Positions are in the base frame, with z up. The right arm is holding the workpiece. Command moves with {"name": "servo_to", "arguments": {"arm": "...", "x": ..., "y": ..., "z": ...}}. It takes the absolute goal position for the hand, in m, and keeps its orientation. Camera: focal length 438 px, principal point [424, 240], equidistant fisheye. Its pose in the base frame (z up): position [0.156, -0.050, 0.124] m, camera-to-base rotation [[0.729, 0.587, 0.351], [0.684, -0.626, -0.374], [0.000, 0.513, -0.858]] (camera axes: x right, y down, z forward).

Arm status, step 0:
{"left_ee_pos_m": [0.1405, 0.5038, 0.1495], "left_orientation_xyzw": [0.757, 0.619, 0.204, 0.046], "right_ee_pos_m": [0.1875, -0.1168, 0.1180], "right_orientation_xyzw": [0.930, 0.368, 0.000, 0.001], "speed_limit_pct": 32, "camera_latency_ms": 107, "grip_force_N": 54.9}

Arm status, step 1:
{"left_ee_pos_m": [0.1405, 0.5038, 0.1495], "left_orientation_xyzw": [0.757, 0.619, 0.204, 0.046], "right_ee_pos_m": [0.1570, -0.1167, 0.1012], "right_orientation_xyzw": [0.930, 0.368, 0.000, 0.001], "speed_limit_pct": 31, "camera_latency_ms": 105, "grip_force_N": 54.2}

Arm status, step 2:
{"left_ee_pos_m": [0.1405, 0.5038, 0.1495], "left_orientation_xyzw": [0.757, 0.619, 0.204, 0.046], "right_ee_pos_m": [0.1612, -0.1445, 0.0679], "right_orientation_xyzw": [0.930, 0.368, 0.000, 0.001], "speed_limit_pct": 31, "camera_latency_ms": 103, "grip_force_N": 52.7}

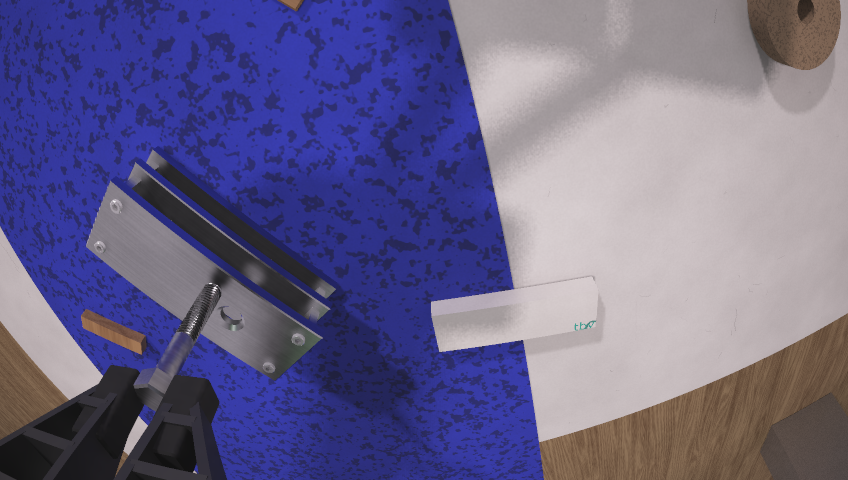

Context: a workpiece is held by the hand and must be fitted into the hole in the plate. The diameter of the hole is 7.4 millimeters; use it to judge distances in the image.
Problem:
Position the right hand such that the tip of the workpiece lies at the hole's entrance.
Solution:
{"name": "servo_to", "arguments": {"arm": "right", "x": 0.1706, "y": -0.1531, "z": 0.0656}}
